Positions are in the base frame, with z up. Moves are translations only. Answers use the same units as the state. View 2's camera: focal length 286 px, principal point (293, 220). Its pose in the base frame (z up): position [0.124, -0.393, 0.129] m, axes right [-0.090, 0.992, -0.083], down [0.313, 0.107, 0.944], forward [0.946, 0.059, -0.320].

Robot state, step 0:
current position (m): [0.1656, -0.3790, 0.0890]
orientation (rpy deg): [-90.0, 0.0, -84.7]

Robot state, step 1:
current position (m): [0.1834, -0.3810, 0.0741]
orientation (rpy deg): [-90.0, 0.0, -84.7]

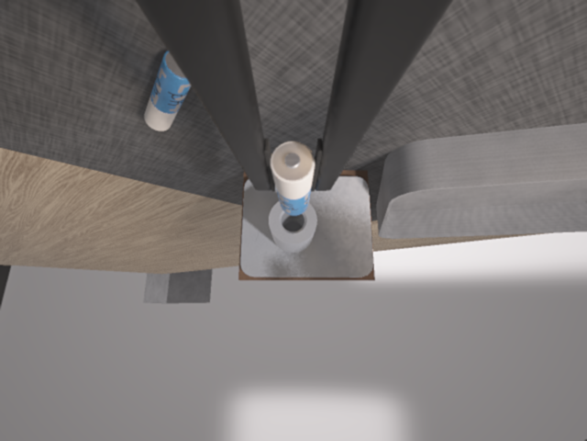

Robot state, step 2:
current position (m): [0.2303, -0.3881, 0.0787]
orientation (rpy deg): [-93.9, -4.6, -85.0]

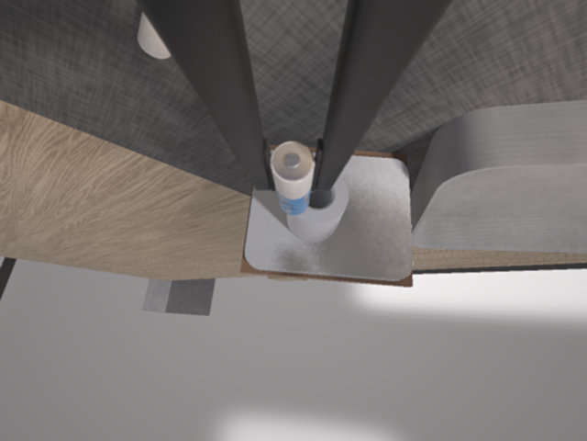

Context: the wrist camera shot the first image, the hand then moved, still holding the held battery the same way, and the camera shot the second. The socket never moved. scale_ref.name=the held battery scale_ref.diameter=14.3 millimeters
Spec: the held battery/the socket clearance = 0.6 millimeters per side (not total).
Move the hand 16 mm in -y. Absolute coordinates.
[0.2303, -0.4041, 0.0787]
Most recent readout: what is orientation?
[-93.9, -4.6, -85.0]
